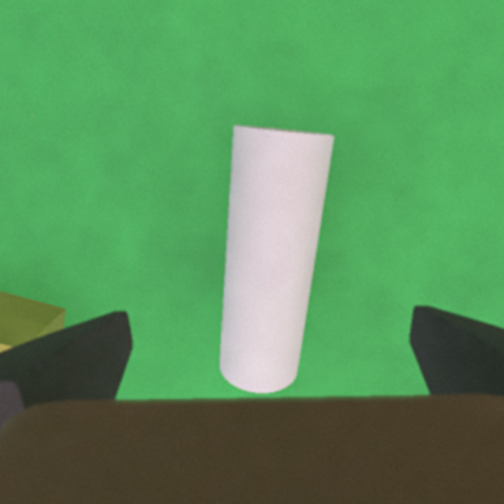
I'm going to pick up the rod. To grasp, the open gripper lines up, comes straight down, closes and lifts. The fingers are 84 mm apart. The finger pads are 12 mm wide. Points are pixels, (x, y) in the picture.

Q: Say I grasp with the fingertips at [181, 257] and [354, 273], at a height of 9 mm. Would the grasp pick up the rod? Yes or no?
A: Yes
